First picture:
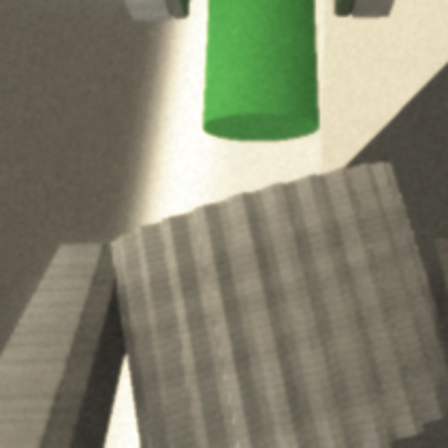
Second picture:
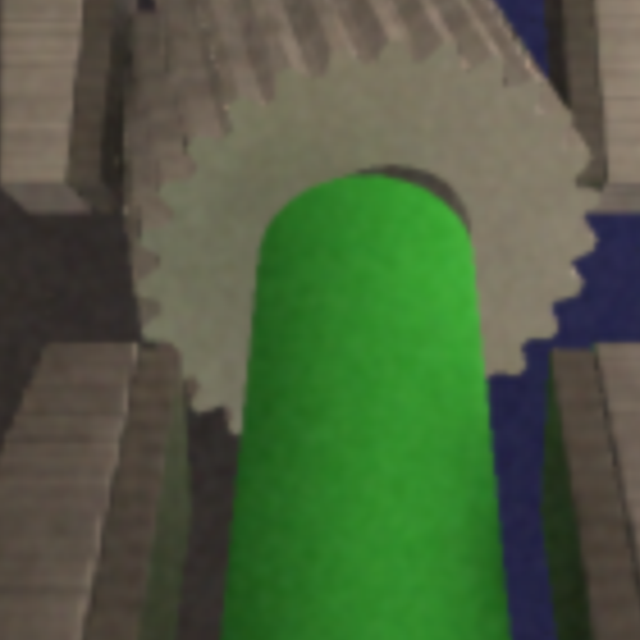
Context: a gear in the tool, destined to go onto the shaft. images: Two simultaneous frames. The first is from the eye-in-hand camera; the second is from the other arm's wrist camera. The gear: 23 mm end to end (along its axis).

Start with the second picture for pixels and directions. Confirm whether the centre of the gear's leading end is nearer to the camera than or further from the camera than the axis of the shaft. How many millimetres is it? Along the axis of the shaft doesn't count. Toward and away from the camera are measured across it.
Further, 5.8 mm
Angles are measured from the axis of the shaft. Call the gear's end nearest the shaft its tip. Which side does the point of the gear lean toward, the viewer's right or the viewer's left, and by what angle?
The viewer's right, 14°
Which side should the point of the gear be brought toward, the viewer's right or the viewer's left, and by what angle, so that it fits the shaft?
The viewer's left, 14°
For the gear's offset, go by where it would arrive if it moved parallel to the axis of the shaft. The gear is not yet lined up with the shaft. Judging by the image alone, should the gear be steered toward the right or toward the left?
Toward the left
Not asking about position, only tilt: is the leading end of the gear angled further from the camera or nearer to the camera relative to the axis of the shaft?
Nearer
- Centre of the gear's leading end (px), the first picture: x=255, y=205
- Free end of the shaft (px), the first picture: x=261, y=128
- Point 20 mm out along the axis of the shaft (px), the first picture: x=260, y=325
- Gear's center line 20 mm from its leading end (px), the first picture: x=300, y=400
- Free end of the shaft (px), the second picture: x=365, y=264
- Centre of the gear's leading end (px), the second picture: x=375, y=253
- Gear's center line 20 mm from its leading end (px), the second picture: x=316, y=98
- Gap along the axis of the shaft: 7.6 mm
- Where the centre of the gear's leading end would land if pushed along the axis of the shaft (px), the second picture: x=376, y=335
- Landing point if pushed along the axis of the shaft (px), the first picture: x=256, y=140
